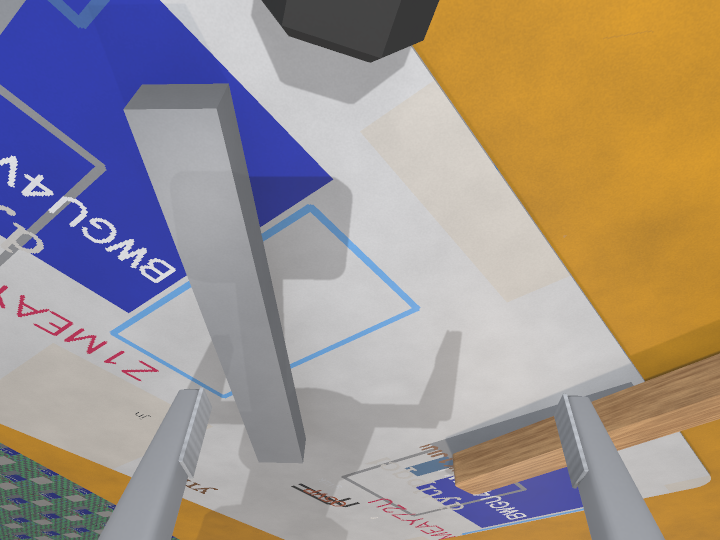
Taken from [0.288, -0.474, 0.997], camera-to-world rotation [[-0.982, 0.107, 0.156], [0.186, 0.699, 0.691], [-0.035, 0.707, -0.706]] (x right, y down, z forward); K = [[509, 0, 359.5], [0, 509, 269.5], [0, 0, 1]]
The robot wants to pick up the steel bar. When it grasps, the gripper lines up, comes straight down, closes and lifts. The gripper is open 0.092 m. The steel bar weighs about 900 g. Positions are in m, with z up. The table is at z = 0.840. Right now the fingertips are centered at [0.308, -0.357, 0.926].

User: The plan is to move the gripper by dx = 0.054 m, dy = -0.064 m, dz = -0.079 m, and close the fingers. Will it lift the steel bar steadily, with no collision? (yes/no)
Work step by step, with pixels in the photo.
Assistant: Open fingertips: [24, 70] and [324, 67]
Their height above the table: 0.007 m
Way in: clear.
Between the pads: nothing. They close 0.003 m to the side of it.
Answer: no

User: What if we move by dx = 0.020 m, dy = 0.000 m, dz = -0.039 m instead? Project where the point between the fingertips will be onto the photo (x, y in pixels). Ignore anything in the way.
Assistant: [321, 297]

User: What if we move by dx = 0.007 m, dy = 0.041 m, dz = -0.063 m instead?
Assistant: [379, 316]

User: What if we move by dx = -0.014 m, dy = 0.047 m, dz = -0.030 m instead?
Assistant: [439, 390]

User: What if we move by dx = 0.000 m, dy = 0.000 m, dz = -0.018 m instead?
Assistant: [380, 344]

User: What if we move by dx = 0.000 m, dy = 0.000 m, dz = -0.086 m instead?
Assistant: [382, 201]

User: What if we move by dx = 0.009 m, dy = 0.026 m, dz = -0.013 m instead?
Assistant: [365, 407]
